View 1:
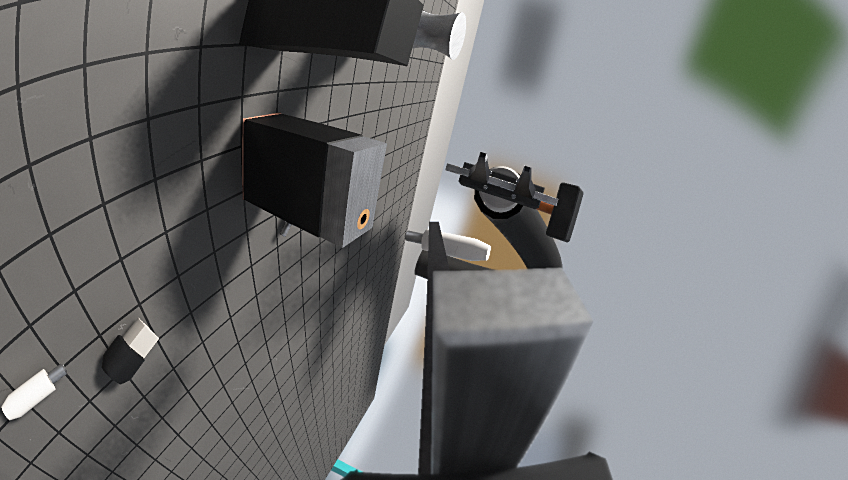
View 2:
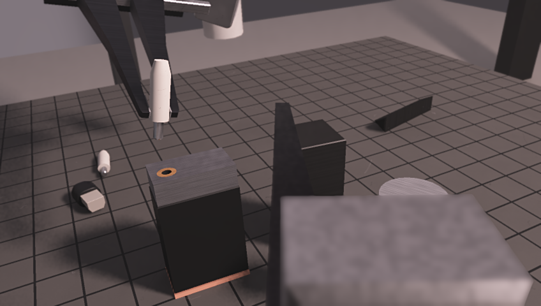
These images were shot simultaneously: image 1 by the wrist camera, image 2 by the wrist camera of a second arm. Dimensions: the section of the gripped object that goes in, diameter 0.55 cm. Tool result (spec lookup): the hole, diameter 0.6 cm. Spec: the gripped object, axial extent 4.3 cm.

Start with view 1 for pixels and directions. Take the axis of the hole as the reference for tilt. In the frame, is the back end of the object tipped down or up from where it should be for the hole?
up
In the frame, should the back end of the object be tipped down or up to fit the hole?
down
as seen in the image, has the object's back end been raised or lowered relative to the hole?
it's been raised.
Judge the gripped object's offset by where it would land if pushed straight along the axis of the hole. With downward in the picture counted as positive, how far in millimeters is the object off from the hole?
-1 mm
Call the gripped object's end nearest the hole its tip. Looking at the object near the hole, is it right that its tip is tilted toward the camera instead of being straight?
No
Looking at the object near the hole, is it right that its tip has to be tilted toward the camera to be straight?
Yes
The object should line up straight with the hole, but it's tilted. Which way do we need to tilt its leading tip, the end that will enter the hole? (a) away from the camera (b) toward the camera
b
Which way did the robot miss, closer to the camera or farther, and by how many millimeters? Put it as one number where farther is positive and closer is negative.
+5 mm
